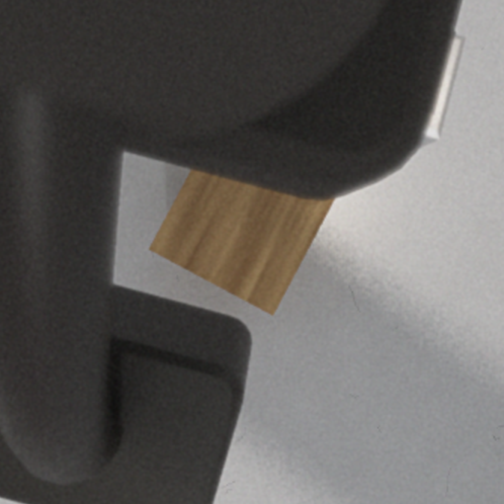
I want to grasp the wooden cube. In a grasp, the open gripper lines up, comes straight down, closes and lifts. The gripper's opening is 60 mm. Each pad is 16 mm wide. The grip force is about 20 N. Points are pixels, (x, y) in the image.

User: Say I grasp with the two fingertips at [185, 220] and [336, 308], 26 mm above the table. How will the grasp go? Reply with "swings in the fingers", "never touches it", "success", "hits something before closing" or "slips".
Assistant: hits something before closing
